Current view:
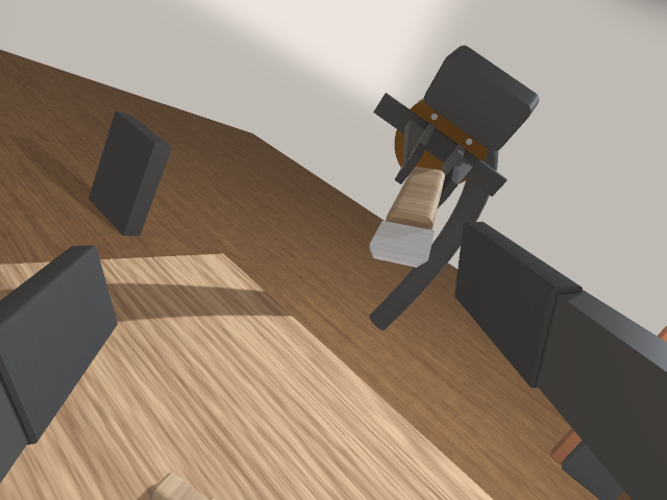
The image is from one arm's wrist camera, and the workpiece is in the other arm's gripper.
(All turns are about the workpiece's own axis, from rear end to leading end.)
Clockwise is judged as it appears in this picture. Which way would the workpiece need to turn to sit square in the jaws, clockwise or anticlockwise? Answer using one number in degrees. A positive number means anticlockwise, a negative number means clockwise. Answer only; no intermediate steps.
-27
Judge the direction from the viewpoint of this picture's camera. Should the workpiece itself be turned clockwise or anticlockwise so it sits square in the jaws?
Clockwise
